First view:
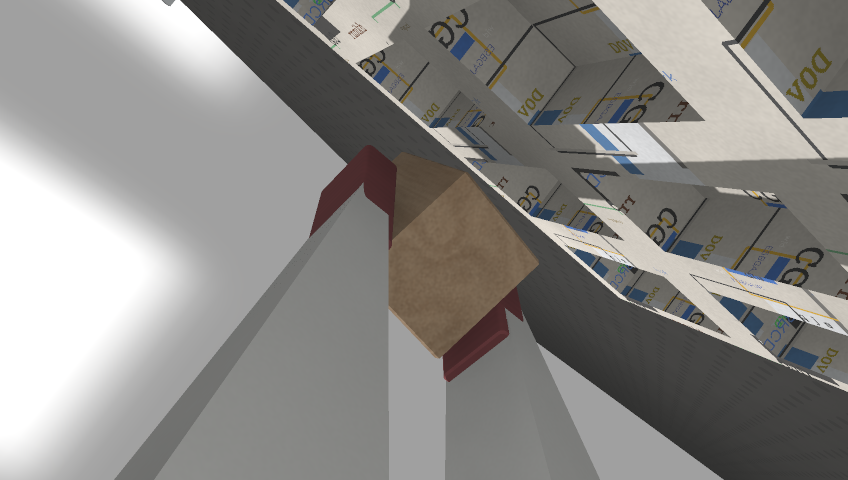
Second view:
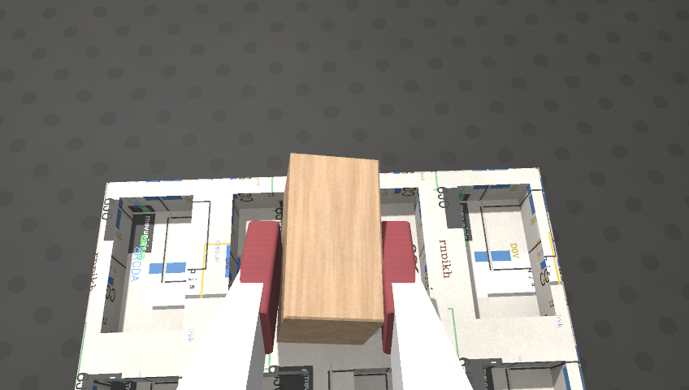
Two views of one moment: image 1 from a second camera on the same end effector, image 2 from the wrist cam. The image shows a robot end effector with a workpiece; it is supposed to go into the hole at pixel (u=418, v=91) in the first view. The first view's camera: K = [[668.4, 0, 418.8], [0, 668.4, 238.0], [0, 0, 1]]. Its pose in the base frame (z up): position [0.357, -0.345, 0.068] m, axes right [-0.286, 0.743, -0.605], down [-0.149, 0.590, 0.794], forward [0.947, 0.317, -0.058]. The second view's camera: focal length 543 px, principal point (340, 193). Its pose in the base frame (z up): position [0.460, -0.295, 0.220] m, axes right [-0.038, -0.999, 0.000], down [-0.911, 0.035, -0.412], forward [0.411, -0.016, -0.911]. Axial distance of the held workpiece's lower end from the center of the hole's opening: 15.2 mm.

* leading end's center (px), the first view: (464, 200)
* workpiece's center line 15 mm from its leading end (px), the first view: (420, 241)
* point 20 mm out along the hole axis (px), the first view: (370, 153)
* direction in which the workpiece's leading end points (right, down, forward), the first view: [0.73, -0.68, 0.07]
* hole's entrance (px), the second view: (386, 251)
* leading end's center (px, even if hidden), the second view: (320, 267)
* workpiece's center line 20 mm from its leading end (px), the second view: (329, 246)
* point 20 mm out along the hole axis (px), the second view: (391, 233)
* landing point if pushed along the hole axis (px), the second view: (322, 279)
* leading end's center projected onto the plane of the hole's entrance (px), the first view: (501, 152)
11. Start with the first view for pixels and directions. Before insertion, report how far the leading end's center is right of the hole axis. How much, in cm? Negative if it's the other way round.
+2.57
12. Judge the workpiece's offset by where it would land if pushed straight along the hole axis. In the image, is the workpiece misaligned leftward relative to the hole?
No
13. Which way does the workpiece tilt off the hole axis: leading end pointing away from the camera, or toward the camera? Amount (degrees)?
0 deg
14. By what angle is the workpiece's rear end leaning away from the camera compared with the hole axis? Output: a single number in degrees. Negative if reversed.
0
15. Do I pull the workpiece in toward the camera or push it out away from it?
Push it out away from the camera, 3.1 mm.
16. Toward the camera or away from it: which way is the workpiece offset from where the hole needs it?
Toward
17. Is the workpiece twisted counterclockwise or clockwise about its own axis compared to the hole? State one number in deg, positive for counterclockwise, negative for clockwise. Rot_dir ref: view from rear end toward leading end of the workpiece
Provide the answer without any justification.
-2
